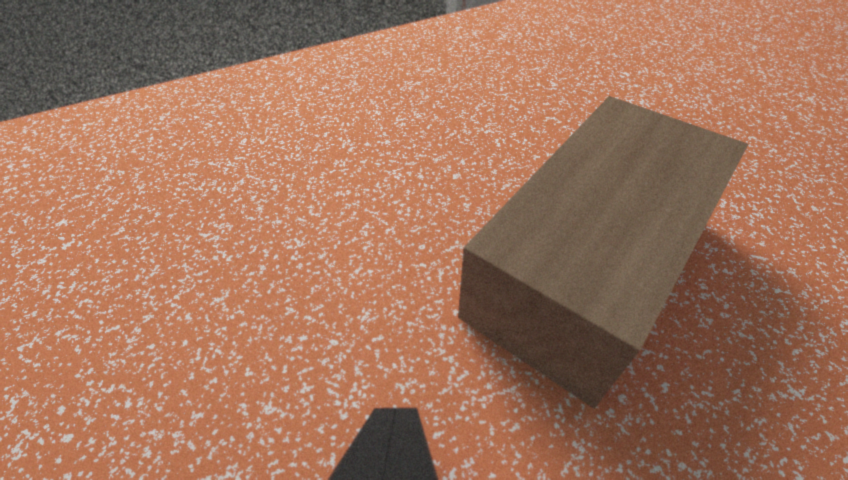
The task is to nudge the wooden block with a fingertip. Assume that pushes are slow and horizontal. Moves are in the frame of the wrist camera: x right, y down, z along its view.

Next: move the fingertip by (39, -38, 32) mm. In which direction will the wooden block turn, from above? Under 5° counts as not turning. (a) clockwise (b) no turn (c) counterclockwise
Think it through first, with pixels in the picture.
The push goes from (396, 417) to (511, 272).
In the picture, it goes mostly up.
The center of mass is at (602, 231). Projected to the push's height, it's at (595, 246).
The push's line passes left of the center of mass.
Pushing up, left of the center of mass, turns it clockwise.
Answer: a

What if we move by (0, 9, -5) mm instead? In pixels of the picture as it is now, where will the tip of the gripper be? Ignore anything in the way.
(395, 459)

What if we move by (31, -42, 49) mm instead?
(483, 260)

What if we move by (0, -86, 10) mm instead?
(398, 122)

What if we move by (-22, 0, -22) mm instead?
(297, 458)

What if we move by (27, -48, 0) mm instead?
(494, 247)
